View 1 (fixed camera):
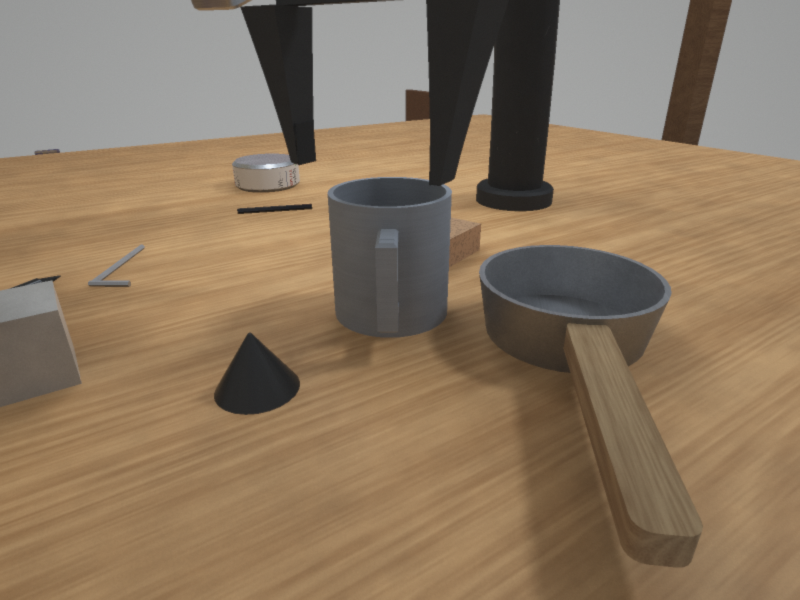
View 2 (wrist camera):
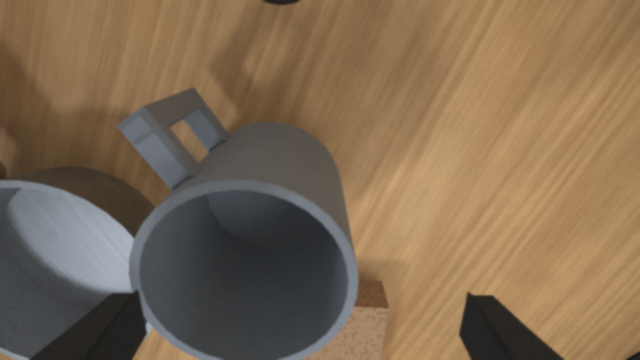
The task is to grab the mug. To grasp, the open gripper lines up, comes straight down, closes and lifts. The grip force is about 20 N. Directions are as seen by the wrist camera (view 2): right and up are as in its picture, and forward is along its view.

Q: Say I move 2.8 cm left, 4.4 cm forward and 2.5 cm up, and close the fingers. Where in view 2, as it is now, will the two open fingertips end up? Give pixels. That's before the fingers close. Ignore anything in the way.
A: (130, 220) and (362, 222)

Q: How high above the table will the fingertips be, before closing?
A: 4.4 cm

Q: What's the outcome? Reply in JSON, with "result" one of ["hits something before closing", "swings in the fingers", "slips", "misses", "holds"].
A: {"result": "holds"}
